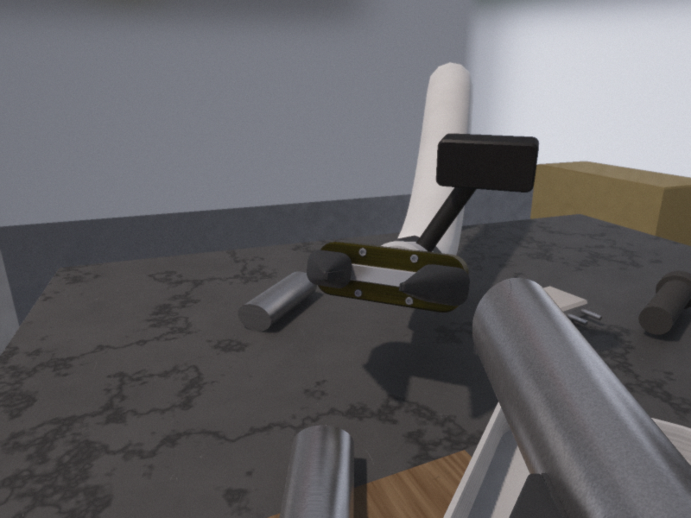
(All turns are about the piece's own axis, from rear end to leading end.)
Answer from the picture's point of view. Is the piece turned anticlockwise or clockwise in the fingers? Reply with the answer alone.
Anticlockwise
